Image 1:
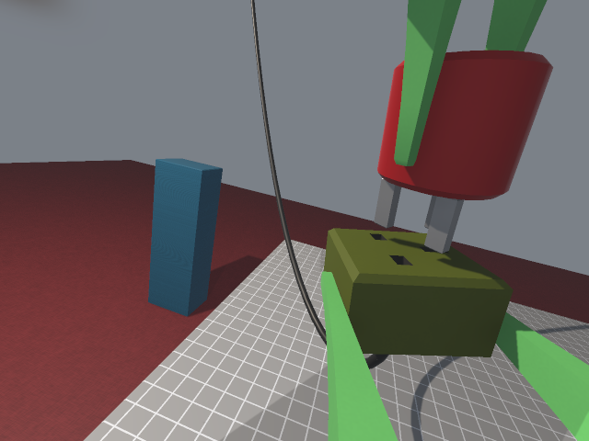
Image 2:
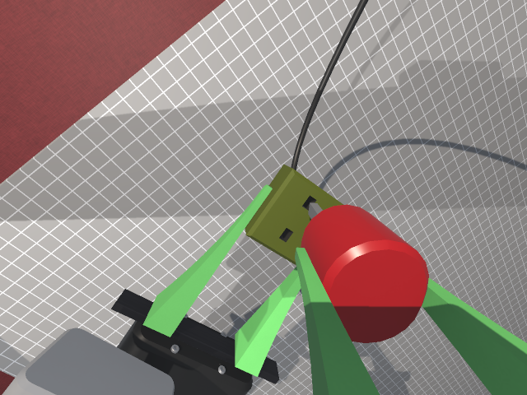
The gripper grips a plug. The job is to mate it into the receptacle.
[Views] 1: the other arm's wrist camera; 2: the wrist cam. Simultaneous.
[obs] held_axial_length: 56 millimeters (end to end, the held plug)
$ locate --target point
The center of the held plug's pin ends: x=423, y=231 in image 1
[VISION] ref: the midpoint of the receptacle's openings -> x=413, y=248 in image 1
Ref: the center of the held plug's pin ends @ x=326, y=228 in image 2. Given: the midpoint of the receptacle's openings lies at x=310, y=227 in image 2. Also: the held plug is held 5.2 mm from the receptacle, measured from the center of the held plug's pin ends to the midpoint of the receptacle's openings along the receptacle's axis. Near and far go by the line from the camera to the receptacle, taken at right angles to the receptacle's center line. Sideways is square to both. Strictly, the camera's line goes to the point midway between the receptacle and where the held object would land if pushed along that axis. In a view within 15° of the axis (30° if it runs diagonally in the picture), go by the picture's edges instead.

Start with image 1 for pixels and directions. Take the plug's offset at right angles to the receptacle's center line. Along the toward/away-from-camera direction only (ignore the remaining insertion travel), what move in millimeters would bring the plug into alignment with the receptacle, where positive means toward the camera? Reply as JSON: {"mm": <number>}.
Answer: {"mm": 7}
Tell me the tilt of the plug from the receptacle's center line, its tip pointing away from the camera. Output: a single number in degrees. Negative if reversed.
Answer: 6
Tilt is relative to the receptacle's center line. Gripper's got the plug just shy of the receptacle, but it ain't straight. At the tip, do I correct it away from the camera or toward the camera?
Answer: Toward
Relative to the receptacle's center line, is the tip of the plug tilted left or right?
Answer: left
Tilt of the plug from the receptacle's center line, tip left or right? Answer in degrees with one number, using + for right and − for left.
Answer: -2
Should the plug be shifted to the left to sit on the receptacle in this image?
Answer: Yes
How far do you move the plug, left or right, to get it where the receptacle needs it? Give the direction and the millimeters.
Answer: 2 mm left
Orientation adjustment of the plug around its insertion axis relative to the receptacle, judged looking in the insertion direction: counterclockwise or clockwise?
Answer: clockwise
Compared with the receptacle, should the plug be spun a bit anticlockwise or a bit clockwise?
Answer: clockwise
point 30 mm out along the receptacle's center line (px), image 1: x=431, y=165
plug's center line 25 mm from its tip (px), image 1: x=439, y=165
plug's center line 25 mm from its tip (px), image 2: x=343, y=251
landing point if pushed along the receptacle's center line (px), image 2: x=323, y=224
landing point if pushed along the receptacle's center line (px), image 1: x=420, y=243
